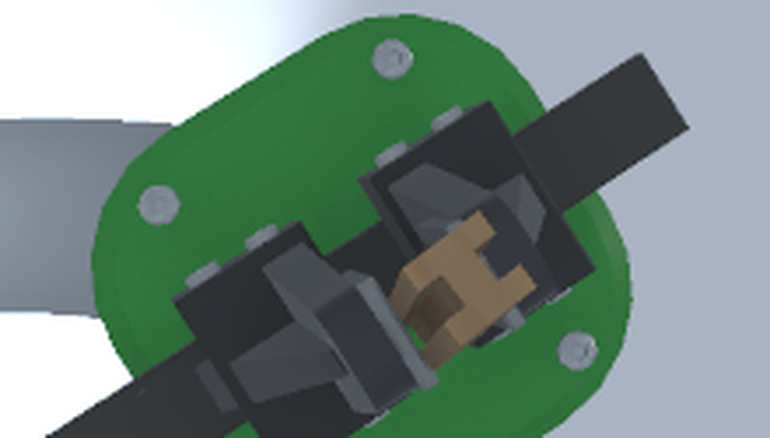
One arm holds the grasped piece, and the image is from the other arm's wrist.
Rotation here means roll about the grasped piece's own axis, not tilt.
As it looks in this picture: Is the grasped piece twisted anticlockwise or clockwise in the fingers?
Anticlockwise
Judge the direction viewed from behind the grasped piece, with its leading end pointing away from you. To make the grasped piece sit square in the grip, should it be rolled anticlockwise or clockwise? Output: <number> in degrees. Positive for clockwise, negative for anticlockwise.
-4
